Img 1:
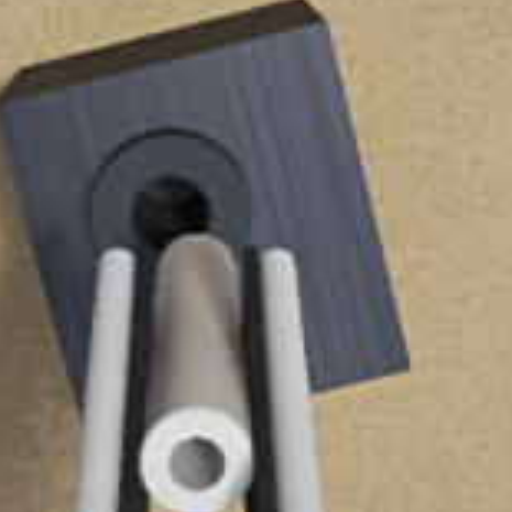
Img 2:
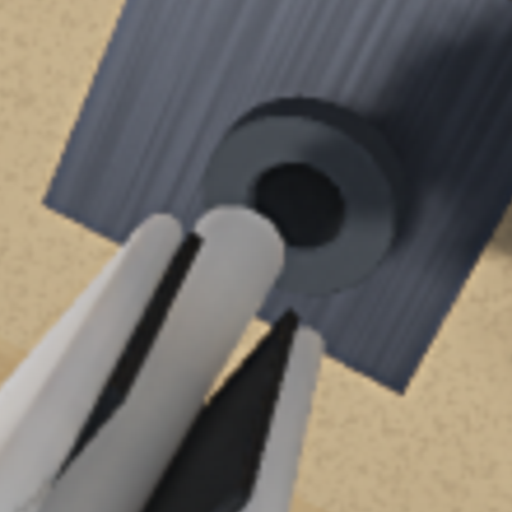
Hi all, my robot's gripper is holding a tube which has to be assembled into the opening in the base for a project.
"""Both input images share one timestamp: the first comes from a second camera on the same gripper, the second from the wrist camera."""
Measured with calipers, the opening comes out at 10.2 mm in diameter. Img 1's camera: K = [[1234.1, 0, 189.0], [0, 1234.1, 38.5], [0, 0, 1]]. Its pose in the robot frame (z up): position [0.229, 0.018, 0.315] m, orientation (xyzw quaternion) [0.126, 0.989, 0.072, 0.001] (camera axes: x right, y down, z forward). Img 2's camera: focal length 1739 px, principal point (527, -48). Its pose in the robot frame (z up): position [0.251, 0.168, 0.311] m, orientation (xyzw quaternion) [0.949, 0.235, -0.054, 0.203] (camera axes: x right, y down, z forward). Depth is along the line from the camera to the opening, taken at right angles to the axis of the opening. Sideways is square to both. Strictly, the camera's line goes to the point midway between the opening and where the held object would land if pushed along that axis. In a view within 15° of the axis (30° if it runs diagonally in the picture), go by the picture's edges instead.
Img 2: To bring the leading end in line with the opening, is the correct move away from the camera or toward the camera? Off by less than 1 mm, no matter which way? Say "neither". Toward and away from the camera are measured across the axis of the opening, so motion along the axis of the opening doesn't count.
away
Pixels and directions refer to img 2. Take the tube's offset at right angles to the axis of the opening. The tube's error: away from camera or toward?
Toward the camera.
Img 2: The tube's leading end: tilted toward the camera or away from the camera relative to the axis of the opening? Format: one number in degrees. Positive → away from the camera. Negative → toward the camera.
-1
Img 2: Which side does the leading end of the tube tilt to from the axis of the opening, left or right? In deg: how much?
left, 1°
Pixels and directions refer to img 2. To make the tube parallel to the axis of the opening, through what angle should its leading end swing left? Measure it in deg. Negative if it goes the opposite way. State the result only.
-1
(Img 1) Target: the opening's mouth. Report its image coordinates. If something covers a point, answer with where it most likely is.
(170, 216)
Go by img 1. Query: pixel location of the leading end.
(196, 271)
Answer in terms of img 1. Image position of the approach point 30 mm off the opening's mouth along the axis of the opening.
(170, 297)
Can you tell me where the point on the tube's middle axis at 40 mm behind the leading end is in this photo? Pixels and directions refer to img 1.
(196, 419)
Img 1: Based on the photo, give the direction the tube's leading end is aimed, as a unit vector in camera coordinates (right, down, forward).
[0.01, -0.13, 0.99]
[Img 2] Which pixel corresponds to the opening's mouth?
(297, 209)
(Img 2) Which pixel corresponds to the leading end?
(239, 247)
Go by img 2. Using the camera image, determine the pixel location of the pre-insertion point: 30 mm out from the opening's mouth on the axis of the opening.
(189, 376)
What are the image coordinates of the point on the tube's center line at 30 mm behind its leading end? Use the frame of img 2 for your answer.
(112, 447)
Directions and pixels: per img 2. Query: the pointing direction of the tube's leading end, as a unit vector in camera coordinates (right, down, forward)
[0.19, -0.38, 0.91]
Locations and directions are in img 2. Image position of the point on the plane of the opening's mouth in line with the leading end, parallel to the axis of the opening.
(288, 175)
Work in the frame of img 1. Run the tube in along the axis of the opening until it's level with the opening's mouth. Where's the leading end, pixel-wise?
(194, 234)
